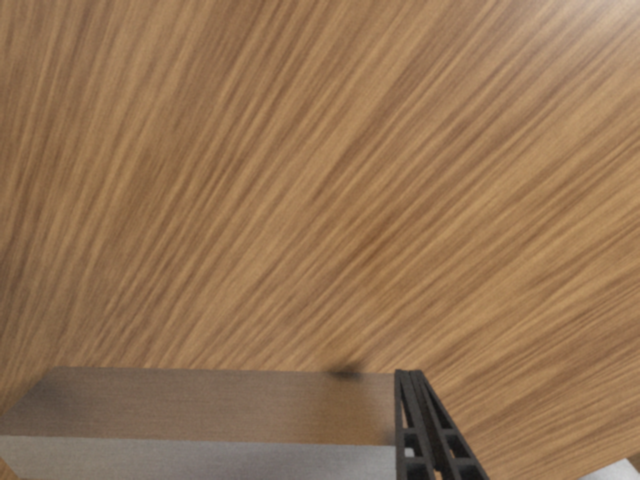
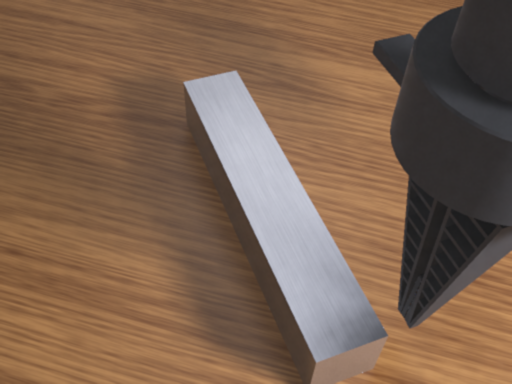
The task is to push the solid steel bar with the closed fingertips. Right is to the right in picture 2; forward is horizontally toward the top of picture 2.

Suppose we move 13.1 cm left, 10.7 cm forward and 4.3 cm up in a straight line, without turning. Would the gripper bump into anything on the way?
Yes
